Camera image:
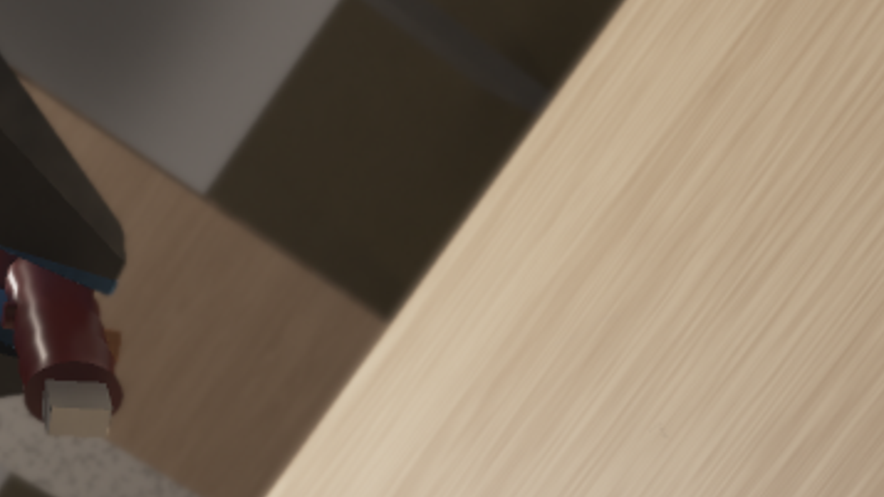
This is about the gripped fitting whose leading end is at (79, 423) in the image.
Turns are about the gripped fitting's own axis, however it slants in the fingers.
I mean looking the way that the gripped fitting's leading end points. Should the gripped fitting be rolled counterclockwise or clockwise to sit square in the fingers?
counterclockwise
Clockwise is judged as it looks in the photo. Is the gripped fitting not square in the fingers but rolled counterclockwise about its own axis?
yes
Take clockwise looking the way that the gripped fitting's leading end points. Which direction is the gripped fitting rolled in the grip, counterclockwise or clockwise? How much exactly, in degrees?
clockwise, 18°
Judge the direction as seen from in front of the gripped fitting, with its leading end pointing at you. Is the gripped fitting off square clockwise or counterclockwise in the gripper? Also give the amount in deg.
counterclockwise, 18°
